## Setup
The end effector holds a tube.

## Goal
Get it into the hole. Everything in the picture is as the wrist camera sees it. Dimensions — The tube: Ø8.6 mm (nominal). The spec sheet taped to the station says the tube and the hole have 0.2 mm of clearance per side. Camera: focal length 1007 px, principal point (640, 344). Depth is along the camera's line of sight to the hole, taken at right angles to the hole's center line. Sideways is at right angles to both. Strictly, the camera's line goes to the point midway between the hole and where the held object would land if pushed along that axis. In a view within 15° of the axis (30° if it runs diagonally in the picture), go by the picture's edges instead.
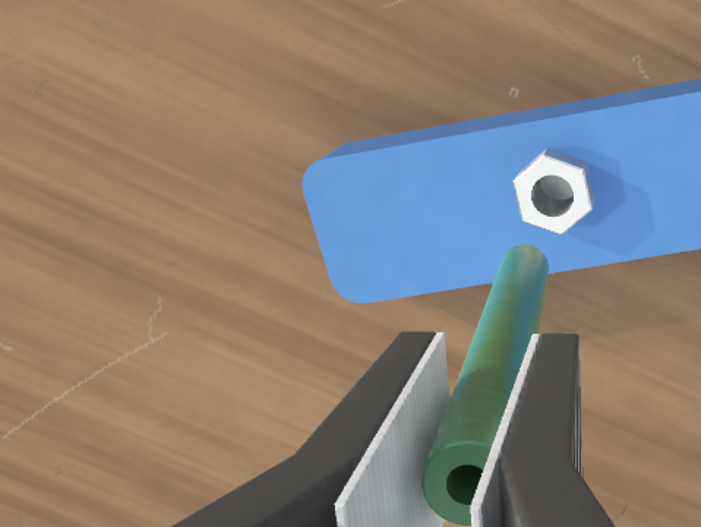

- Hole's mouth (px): (552, 196)
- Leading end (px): (524, 267)
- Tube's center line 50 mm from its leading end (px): (503, 348)
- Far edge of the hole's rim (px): (543, 214)
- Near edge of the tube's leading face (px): (534, 246)
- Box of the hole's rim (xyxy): [531, 174, 573, 217]
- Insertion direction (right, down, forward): [0.04, -0.38, 0.92]
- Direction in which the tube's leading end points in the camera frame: [-0.05, -0.29, 0.96]
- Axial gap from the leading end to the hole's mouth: 35 mm
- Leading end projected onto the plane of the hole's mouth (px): (547, 216)
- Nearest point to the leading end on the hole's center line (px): (529, 244)
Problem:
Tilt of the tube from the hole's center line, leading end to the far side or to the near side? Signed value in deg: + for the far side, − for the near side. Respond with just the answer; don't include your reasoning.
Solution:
+7
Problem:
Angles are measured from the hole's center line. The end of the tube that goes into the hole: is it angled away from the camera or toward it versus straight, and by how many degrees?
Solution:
Away from the camera, 7°
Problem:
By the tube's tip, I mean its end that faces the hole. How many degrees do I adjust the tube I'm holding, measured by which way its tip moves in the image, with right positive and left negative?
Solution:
2°
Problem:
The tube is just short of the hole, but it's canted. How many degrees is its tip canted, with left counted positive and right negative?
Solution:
+2°
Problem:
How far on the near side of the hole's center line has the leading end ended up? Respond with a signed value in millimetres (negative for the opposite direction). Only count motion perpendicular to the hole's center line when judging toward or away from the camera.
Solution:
-4
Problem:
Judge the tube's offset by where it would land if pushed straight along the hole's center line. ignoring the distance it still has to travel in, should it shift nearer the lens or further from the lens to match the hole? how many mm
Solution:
nearer the lens, 4 mm
